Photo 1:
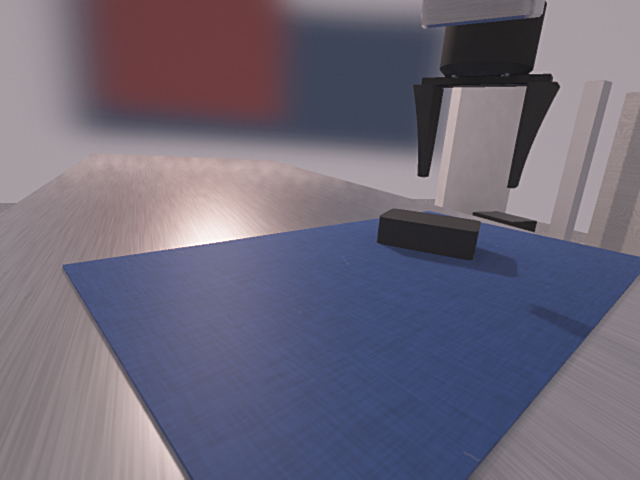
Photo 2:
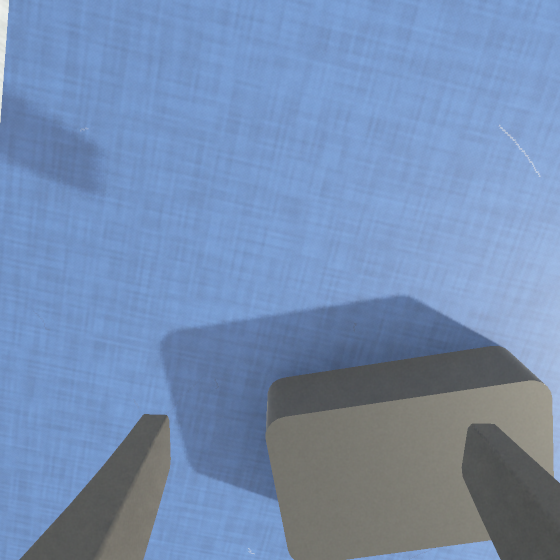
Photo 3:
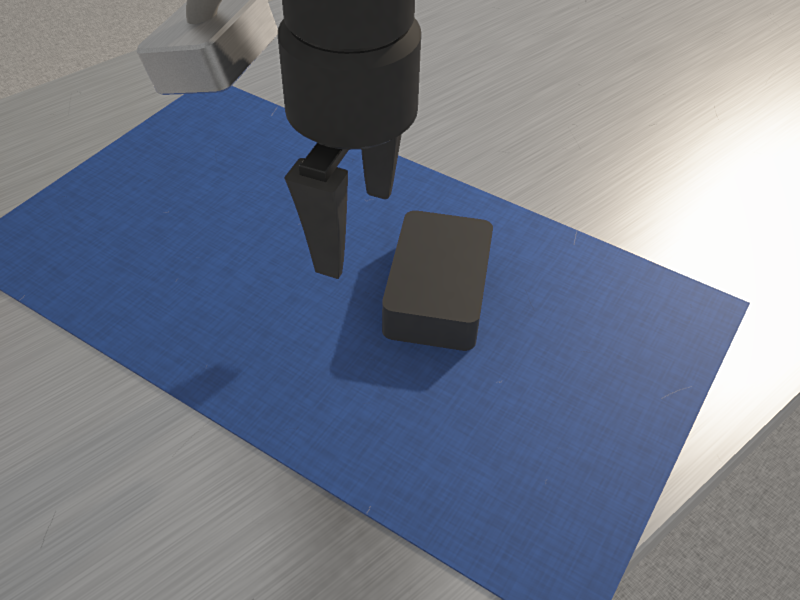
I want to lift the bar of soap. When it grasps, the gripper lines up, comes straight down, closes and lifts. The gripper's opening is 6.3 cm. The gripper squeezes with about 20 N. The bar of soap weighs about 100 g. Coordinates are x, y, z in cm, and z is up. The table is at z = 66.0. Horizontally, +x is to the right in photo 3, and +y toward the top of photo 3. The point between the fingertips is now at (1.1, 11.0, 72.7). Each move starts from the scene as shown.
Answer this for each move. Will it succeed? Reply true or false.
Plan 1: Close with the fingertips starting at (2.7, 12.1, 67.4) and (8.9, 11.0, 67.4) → true
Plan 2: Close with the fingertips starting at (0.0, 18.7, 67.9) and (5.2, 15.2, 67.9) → false
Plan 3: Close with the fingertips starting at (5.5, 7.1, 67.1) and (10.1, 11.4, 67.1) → false
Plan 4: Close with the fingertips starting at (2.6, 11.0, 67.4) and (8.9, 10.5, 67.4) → true
